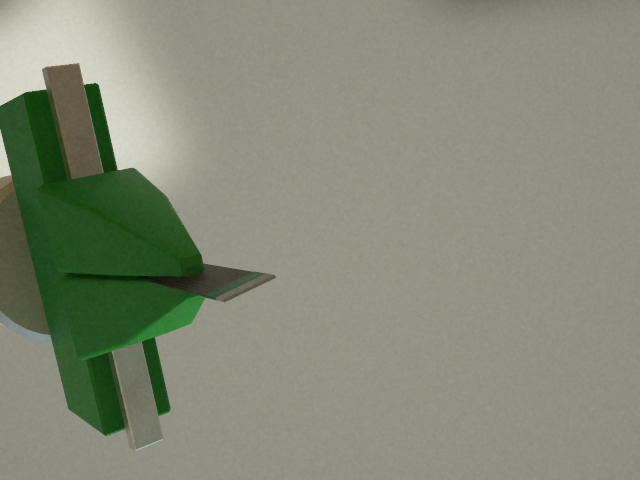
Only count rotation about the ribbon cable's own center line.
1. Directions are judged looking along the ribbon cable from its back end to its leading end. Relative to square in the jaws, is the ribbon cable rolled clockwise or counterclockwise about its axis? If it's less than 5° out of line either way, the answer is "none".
clockwise
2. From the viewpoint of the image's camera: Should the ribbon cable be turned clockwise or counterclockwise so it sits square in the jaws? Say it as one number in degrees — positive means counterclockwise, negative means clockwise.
-8
